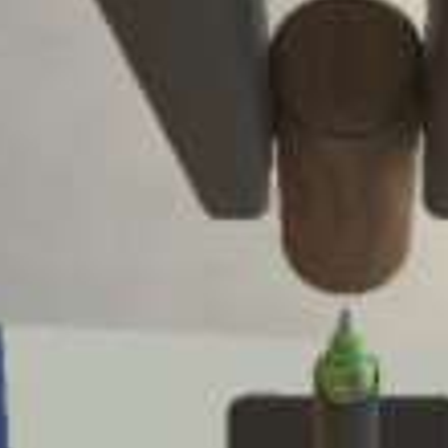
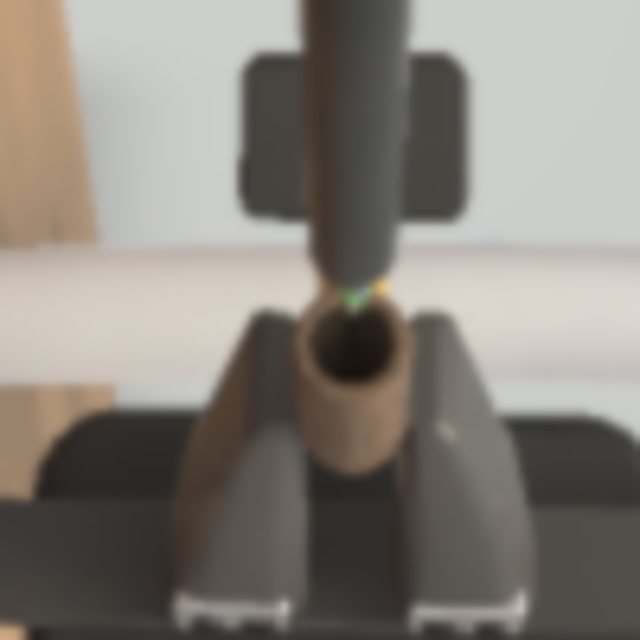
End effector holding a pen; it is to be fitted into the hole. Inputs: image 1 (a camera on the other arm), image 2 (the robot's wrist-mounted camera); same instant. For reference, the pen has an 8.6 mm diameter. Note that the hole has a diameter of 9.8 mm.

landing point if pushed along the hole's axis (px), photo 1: (346, 209)
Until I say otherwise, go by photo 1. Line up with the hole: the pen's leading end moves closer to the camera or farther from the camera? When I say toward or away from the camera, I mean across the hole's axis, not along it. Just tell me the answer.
closer
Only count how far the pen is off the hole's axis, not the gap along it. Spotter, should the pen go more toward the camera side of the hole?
Yes
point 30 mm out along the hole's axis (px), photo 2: (352, 263)
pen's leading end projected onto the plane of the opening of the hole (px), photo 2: (351, 372)
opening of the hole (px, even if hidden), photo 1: (346, 238)
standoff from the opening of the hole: 25.9 mm
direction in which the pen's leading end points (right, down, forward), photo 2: [0.02, 0.40, 0.92]
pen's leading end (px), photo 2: (351, 307)
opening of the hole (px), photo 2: (351, 342)
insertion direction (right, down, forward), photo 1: [0.00, -0.42, -0.91]
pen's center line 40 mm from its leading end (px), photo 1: (346, 429)
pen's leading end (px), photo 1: (346, 311)
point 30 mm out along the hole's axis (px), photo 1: (346, 351)
